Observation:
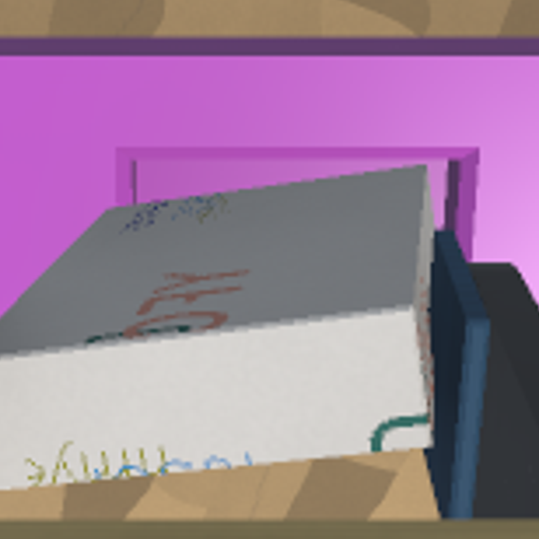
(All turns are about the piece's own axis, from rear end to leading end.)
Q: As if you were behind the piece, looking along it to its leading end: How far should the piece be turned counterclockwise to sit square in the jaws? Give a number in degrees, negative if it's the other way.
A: -10
